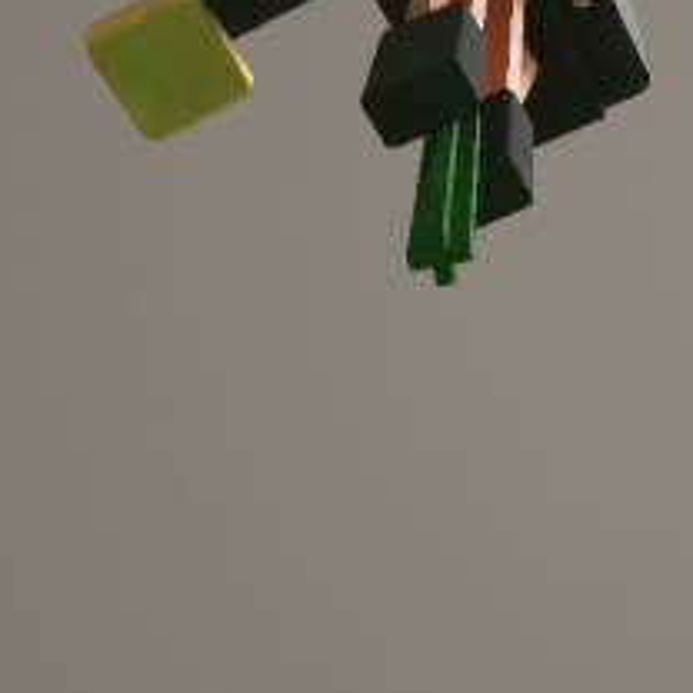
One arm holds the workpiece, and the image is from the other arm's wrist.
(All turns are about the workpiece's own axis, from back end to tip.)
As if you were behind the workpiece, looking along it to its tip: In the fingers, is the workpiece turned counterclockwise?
Yes
